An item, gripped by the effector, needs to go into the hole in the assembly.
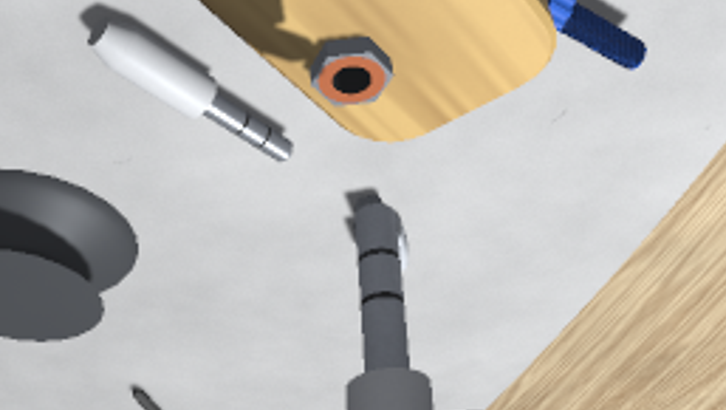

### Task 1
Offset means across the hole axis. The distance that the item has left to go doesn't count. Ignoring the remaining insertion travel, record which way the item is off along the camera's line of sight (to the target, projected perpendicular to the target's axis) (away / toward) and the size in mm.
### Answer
Away, 2 mm
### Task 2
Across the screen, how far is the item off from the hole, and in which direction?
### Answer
2 mm to the right
